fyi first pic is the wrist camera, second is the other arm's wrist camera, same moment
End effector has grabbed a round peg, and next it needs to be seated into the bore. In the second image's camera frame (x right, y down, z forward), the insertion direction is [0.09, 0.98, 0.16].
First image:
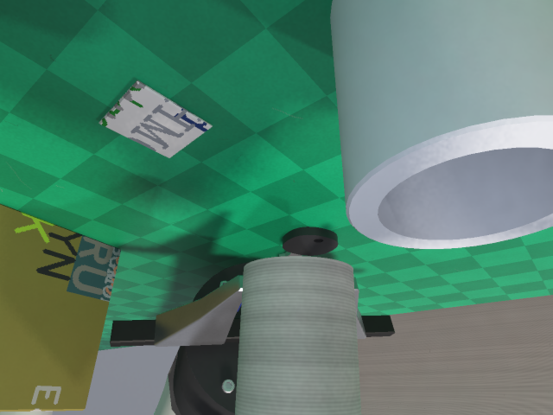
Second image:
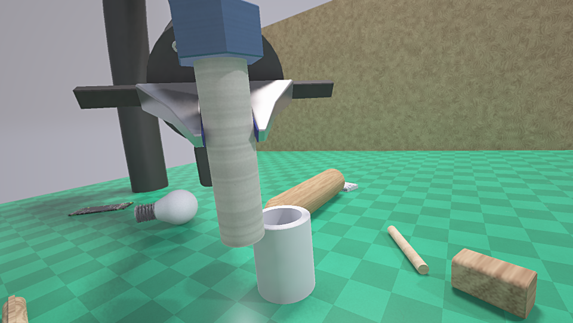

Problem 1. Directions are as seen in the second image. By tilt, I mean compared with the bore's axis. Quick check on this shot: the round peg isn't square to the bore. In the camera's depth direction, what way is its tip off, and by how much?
Away from the camera, 5°
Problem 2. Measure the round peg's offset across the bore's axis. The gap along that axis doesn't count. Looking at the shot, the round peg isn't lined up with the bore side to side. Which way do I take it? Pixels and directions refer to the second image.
Right
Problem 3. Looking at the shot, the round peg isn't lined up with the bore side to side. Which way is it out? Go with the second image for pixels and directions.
Left
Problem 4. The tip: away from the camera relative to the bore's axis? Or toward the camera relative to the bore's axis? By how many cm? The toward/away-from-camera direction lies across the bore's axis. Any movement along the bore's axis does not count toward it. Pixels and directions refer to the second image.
Toward, 2.27 cm
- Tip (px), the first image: (298, 270)
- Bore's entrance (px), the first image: (473, 204)
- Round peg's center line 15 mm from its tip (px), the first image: (297, 363)
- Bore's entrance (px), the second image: (279, 215)
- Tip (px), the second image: (243, 234)
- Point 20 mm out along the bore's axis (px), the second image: (276, 179)
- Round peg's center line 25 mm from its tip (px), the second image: (236, 180)
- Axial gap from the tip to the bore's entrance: 0.28 cm
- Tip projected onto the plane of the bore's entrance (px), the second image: (243, 240)
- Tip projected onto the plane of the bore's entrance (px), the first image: (297, 255)
